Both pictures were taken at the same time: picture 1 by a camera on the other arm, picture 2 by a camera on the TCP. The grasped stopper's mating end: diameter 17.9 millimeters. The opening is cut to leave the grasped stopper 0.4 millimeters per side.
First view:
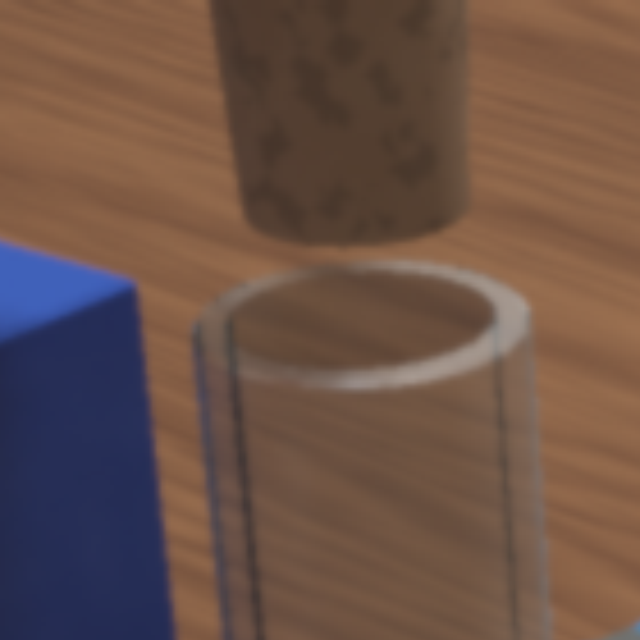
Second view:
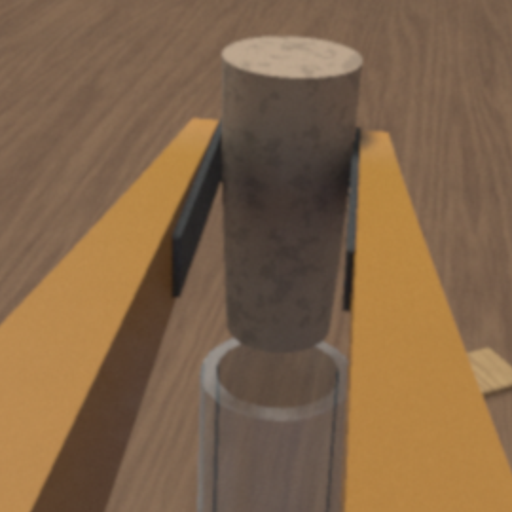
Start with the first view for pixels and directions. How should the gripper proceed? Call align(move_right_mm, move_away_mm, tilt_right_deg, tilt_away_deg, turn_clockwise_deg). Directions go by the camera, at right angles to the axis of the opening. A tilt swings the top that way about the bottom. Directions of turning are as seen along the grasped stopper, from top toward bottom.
align(-0.3, -0.1, 0, 0, 0)
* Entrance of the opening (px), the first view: (361, 319)
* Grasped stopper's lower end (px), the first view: (356, 207)
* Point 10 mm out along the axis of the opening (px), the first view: (349, 181)
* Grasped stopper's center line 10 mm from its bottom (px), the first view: (344, 65)
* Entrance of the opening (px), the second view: (277, 371)
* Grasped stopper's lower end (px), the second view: (278, 324)
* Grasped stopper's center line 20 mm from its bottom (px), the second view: (284, 202)
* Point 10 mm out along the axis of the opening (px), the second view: (280, 313)
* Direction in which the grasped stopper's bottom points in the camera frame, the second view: [-0.05, 0.93, 0.36]
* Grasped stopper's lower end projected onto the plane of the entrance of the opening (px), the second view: (276, 370)
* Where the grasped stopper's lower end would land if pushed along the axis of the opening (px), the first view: (366, 318)

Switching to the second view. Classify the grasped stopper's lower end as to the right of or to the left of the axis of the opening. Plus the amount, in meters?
Left, 0.0003 m
